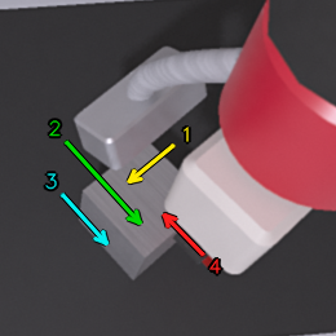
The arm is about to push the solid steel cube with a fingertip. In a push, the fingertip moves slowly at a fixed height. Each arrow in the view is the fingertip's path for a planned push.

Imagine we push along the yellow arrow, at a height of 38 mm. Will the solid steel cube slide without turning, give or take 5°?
No

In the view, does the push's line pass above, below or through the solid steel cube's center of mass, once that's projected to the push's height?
Above it

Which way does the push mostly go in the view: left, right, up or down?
left

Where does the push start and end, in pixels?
From (173, 145) to (129, 181)
